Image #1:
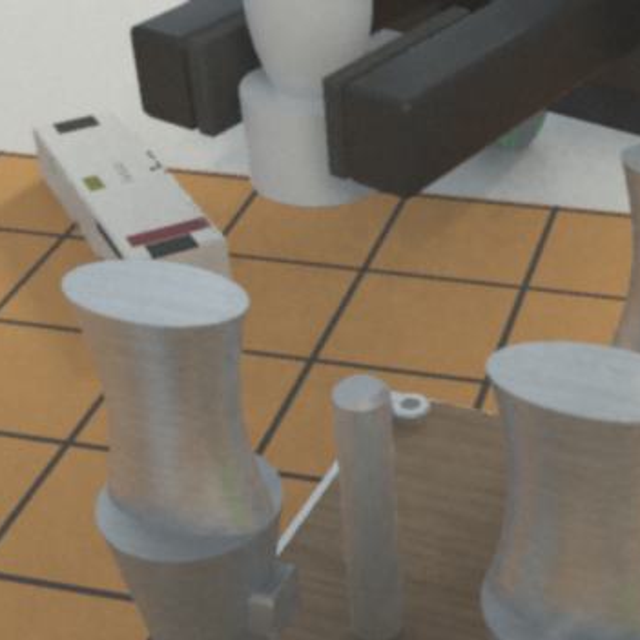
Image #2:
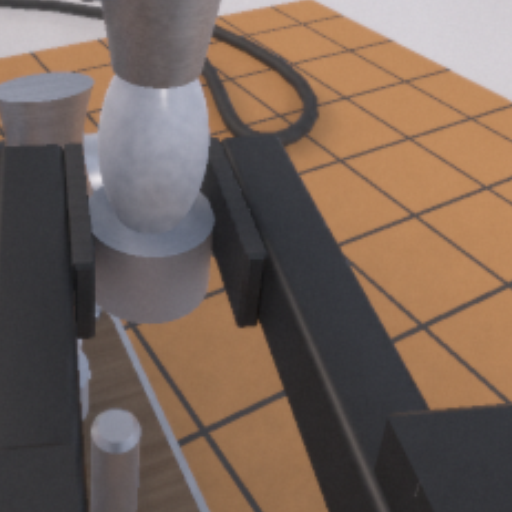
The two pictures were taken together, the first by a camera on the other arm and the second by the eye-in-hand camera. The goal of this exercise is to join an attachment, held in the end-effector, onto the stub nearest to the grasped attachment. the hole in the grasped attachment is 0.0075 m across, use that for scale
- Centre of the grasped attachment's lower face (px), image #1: (322, 174)
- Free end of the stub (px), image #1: (360, 386)
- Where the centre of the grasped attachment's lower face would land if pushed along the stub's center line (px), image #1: (338, 377)

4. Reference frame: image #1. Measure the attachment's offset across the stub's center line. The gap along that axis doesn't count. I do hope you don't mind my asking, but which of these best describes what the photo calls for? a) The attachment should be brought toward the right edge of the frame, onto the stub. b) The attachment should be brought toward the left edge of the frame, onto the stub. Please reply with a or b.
a

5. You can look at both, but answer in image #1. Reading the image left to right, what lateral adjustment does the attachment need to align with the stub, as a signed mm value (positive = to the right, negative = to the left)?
+2.6 mm
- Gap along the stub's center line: 27.5 mm
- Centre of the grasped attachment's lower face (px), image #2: (146, 278)
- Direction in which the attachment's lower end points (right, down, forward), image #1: [0.03, 0.79, 0.62]
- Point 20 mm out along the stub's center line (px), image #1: (350, 242)
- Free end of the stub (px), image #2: (116, 425)
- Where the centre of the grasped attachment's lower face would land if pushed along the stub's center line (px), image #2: (139, 423)

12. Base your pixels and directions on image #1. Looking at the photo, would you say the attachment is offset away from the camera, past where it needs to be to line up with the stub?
Yes
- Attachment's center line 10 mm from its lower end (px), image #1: (315, 88)
